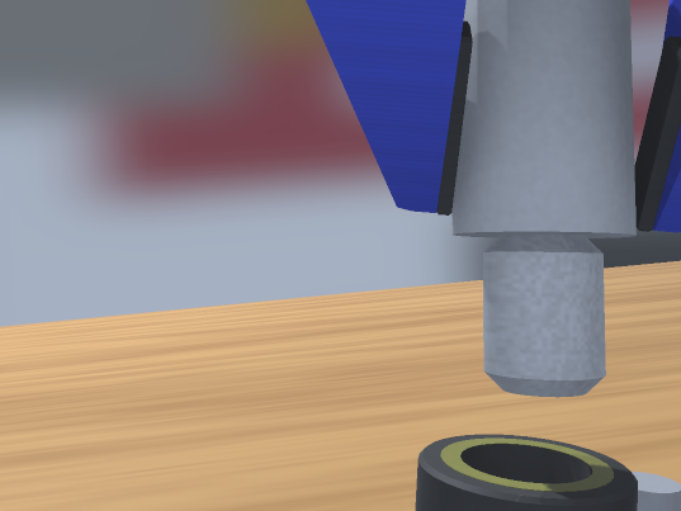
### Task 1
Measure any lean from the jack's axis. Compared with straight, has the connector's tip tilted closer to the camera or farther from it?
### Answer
Closer to the camera.
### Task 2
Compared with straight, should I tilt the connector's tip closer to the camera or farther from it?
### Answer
Farther from the camera.
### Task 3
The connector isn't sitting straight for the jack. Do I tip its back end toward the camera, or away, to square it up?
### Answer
Toward
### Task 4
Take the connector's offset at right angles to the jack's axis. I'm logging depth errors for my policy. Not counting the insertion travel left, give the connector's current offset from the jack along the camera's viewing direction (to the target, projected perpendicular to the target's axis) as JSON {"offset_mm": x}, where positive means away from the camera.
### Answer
{"offset_mm": 0.8}
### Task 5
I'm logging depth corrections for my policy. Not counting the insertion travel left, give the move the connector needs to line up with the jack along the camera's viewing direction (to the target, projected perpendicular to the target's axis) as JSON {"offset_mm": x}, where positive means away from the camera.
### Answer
{"offset_mm": -0.8}
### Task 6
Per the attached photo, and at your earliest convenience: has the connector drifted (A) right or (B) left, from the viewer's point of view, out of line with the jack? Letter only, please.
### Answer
A
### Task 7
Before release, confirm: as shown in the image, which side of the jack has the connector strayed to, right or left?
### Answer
Right
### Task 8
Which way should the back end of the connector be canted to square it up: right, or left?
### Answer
It should be canted right.
